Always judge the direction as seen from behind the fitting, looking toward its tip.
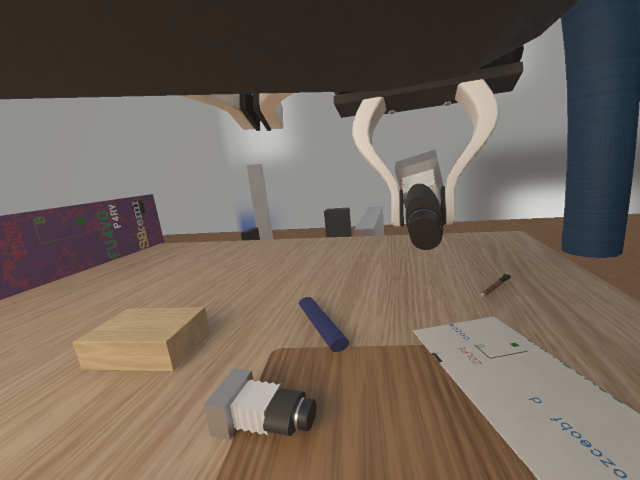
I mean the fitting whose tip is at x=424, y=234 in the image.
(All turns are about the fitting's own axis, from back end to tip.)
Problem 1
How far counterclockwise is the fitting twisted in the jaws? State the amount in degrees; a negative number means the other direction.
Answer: -13
